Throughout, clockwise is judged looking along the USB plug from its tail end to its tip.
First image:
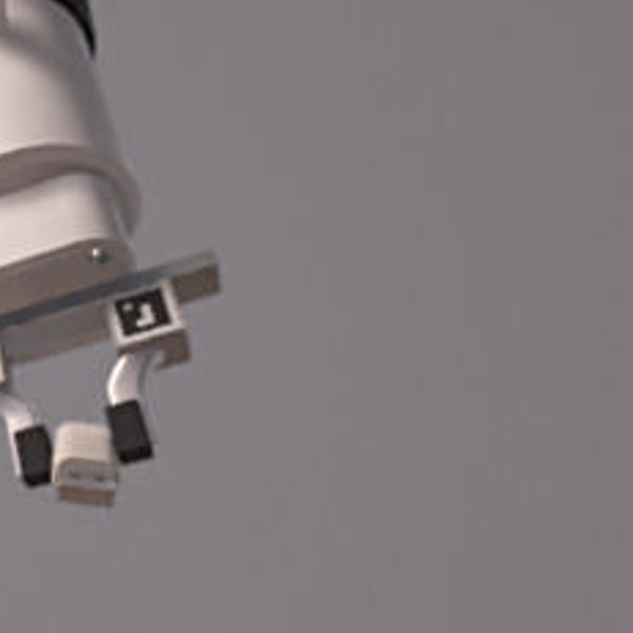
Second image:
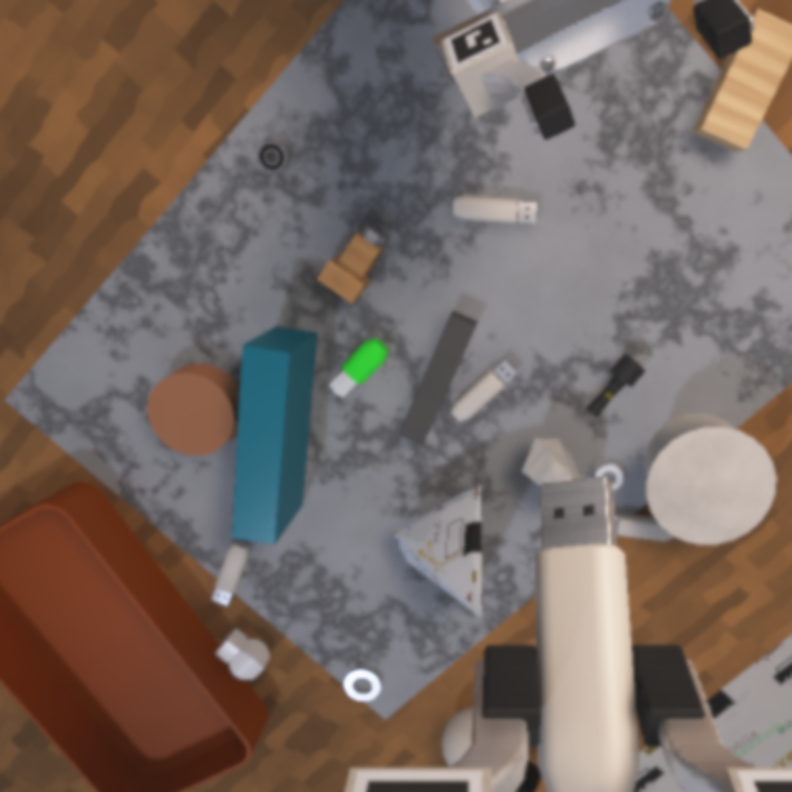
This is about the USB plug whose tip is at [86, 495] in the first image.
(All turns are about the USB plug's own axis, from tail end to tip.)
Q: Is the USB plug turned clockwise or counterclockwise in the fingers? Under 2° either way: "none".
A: Counterclockwise
